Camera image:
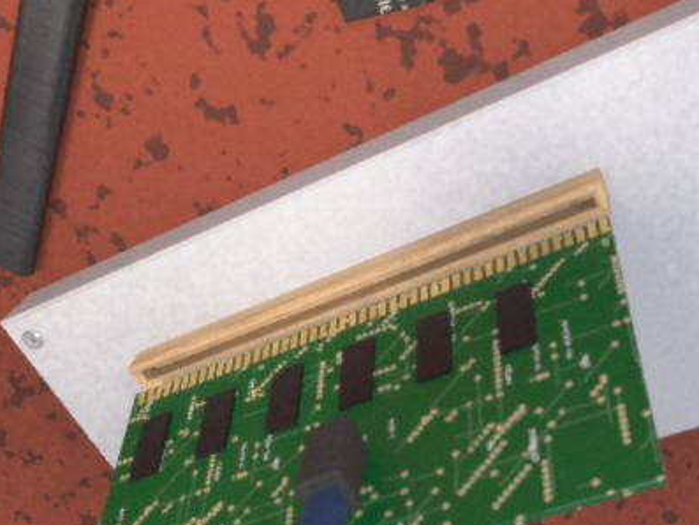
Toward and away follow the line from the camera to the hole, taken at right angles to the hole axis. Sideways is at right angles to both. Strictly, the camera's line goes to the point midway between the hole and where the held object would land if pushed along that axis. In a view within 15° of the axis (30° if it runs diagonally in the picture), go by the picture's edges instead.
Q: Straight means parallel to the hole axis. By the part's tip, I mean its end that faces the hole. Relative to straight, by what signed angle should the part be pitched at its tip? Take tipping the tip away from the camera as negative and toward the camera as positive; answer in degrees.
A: -10°
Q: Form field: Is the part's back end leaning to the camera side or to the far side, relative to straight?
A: The back end leans 10° to the far side.
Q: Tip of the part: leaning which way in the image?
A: Left
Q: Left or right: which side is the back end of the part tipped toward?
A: Right
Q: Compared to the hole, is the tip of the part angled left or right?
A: Left.
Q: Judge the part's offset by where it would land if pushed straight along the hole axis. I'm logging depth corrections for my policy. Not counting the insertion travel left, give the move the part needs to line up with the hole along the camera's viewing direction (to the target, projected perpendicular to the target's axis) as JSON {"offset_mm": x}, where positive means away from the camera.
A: {"offset_mm": 1.4}
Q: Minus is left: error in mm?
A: 2.0 mm
